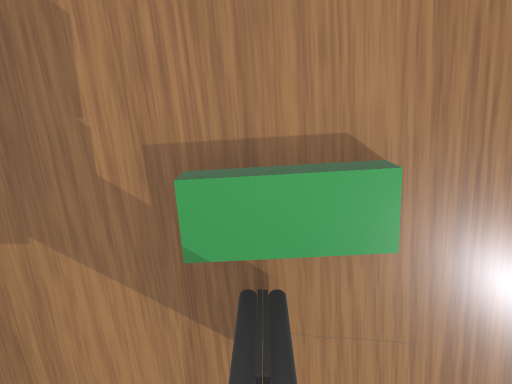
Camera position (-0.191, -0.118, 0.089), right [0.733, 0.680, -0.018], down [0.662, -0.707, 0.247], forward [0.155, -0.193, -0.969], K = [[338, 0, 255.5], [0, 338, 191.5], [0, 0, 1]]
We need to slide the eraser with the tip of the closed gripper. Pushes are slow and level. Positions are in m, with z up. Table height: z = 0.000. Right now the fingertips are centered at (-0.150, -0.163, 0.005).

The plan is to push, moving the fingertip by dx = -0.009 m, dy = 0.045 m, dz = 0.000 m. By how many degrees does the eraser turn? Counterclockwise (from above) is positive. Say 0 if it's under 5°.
34
